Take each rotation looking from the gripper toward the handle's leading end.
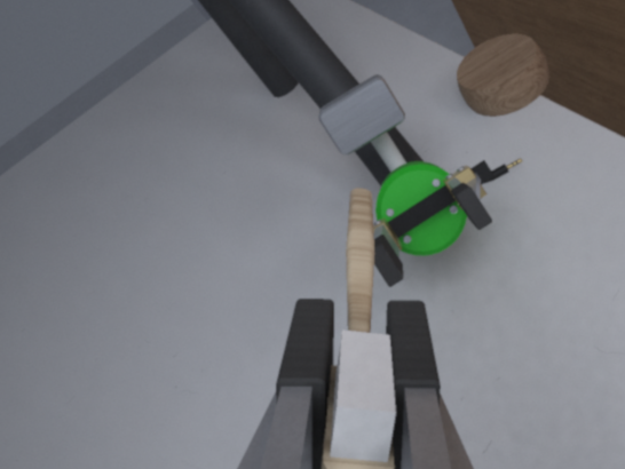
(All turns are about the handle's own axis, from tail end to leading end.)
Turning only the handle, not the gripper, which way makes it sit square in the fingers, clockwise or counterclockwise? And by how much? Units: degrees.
counterclockwise, 6.1 degrees
